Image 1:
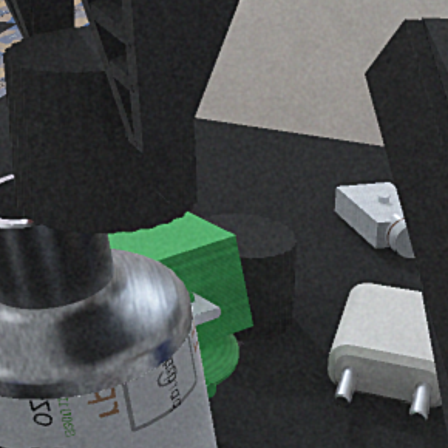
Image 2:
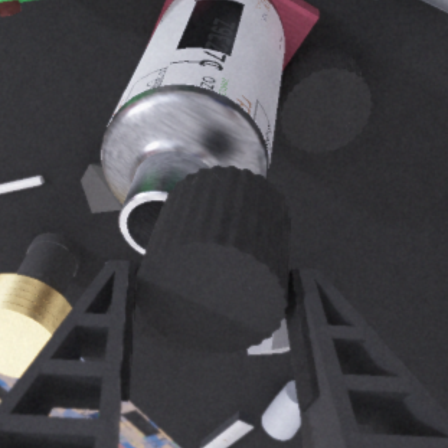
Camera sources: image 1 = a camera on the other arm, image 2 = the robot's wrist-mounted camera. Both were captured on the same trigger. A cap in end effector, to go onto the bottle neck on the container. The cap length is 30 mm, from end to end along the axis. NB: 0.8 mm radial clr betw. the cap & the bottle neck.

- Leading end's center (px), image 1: x=105, y=199
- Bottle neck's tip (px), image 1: x=31, y=195
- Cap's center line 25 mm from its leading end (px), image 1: x=96, y=71
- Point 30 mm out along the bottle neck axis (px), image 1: x=1, y=55
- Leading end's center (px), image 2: x=223, y=223
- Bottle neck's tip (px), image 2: x=163, y=230
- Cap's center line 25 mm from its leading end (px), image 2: x=210, y=288
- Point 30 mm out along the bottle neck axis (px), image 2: x=136, y=315
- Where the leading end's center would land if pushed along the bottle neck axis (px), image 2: x=225, y=217
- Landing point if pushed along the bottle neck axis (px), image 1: x=107, y=209

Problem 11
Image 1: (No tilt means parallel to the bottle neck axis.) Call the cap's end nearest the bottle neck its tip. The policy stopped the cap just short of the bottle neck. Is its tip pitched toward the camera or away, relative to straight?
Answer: Its tip is pitched toward the camera.

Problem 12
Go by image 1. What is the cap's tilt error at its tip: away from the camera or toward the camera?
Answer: The tip is off by 3° toward the camera.

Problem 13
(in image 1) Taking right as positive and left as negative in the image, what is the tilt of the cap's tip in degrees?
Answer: -7°

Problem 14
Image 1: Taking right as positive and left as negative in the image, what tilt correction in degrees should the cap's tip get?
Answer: 7°

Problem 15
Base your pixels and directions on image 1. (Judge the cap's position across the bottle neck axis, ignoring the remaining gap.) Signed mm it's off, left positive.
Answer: -13.3 mm

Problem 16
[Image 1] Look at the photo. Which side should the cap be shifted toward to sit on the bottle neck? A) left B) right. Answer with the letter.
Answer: A

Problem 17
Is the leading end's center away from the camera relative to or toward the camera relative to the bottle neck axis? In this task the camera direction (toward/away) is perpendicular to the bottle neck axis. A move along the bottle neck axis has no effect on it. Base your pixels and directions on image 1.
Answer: Toward

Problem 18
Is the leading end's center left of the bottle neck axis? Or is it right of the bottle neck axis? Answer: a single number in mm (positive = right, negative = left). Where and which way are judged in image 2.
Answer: 15.3
